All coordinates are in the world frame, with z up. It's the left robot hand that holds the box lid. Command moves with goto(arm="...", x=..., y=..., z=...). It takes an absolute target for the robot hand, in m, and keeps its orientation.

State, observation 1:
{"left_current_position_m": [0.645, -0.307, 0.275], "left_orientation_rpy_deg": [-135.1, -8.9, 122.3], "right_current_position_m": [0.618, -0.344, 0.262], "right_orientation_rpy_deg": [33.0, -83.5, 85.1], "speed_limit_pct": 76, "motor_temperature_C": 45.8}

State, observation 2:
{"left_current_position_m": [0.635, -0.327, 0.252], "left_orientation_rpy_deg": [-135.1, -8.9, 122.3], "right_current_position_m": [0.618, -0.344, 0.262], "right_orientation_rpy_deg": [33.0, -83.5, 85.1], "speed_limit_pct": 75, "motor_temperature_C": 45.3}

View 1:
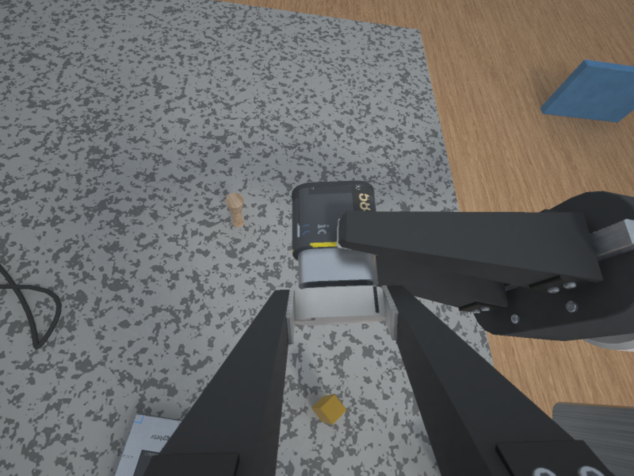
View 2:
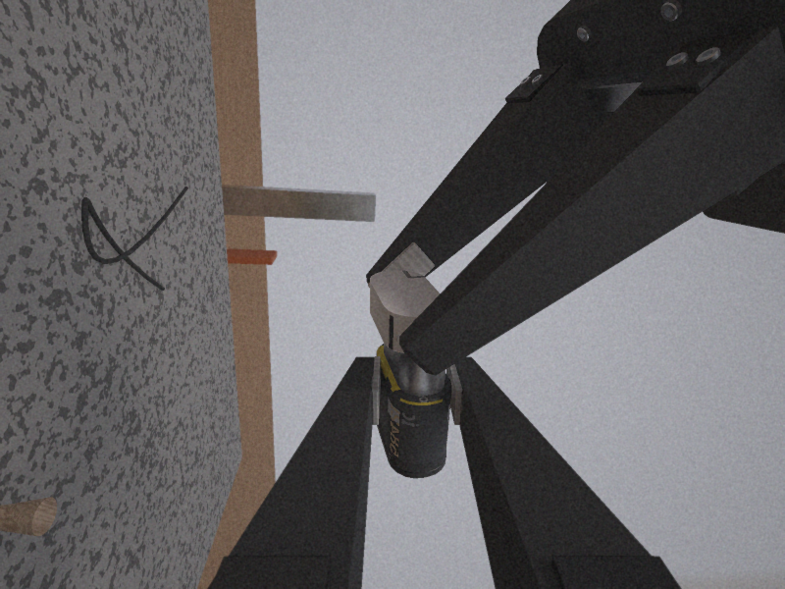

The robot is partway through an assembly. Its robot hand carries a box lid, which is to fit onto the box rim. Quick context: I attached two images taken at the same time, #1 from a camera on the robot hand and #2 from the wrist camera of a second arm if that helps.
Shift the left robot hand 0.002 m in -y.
goto(arm="left", x=0.635, y=-0.329, z=0.252)
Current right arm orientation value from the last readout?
[33.0, -83.5, 85.1]
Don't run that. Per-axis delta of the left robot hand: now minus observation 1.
[-0.010, -0.020, -0.023]
